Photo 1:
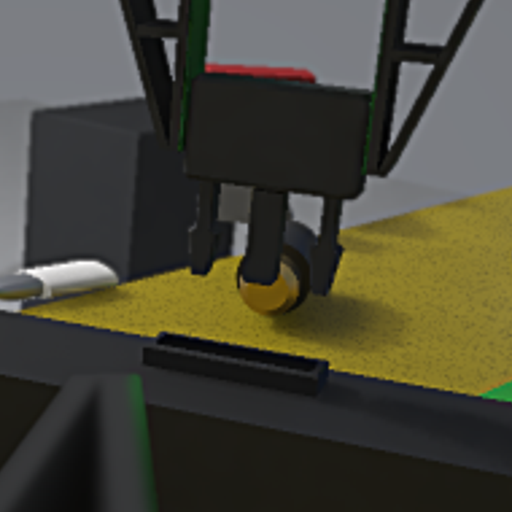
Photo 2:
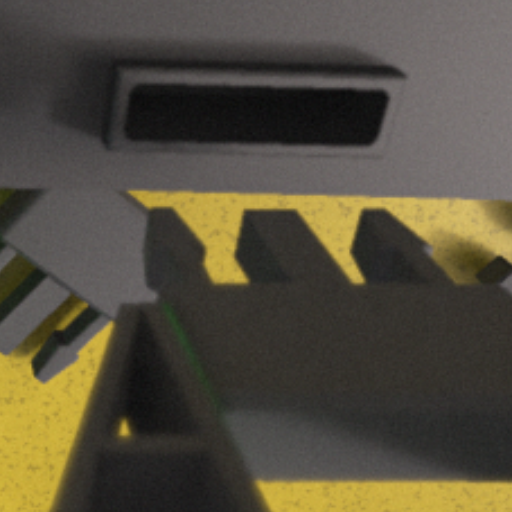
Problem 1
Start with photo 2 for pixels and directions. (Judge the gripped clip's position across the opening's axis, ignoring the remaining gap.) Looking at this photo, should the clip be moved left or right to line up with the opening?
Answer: It should be moved right.
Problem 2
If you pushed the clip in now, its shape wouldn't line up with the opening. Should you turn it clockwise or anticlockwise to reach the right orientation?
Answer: Turn it clockwise.
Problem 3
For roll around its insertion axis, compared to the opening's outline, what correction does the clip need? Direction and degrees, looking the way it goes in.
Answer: Clockwise 2°
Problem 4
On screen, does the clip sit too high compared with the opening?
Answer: No
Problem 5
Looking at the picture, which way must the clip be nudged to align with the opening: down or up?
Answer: Up
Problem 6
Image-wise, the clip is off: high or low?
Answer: Low
